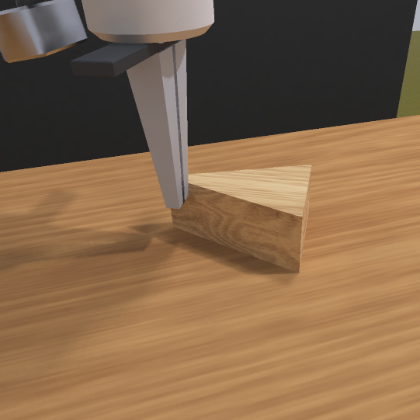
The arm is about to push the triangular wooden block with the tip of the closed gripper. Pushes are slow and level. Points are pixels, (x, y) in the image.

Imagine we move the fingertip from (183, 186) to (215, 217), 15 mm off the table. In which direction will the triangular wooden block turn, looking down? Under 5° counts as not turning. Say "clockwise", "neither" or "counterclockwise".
counterclockwise
